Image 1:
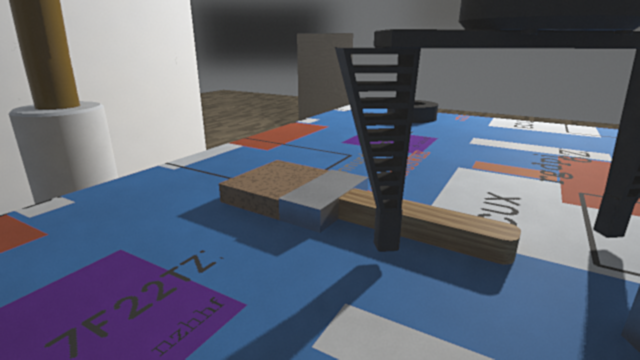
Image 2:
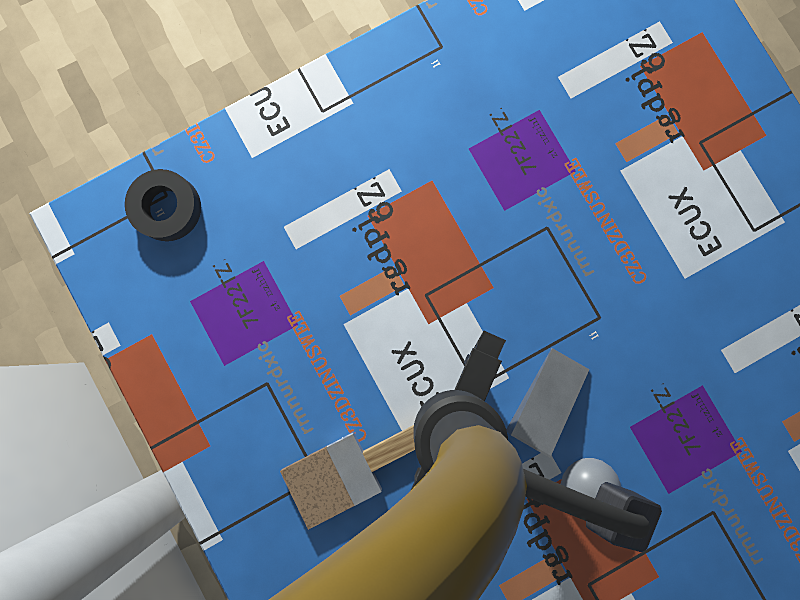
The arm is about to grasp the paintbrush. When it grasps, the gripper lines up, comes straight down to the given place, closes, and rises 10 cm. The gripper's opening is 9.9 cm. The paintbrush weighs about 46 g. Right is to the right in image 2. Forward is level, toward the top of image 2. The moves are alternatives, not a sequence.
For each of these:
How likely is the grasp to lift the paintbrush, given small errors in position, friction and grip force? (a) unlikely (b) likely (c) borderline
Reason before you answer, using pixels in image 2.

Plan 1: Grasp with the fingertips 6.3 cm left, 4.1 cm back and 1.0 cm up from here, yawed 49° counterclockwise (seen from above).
Open fingertips: [349, 414] and [398, 519]
Their height above the table: 1.5 cm
Way in: clear.
Between the pads: nothing. They close 0.3 cm short of it.
Answer: a

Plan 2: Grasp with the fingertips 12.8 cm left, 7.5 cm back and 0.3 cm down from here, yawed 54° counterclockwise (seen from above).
Open fingertips: [273, 452] and [327, 552]
Their height above the table: 0.3 cm
Way in: clear.
The fingers overlap it by 0.9 cm from their tips.
Width at the pads: 5.5 cm
Once gripped, the pads press on it head-on.
Weight: about 46 g
Center of mass: [358, 466], 6.1 cm horizontally from the middle of where it's gripped
The pads can hold that.
Answer: b

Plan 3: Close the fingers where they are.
Open fingertips: [423, 469] and [468, 365]
Their height above the table: 0.6 cm
Way in: clear.
The fingers overlap it by 0.6 cm from their tips.
They meet a corner or a slope.
That's too steep for friction to hold.
Answer: a

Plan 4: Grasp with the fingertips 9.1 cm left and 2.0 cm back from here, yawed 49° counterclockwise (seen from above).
Open fingertips: [319, 389] and [366, 492]
Their height above the table: 0.6 cm
Way in: a finger hits the paintbrush at [362, 497].
Answer: a

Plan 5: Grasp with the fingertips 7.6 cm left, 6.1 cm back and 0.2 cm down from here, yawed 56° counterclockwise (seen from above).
Open fingertips: [331, 438] and [389, 536]
Their height above the table: 0.3 cm
Way in: clear.
The fingers overlap it by 1.0 cm from their tips.
Width at the pads: 5.5 cm
Once gripped, the pads press on it head-on.
Weight: about 46 g
Center of mass: [358, 466], 0.9 cm horizontally from the middle of where it's gripped
The pads can hold that.
Answer: b

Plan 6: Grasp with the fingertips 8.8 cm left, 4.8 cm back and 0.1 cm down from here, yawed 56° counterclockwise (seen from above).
Open fingertips: [317, 423] and [374, 521]
Their height above the table: 0.4 cm
Way in: clear.
The fingers overlap it by 0.9 cm from their tips.
Width at the pads: 5.5 cm
Once gripped, the pads press on it head-on.
Weight: about 46 g
Center of mass: [358, 466], 1.6 cm horizontally from the middle of where it's gripped
The pads can hold that.
Answer: b
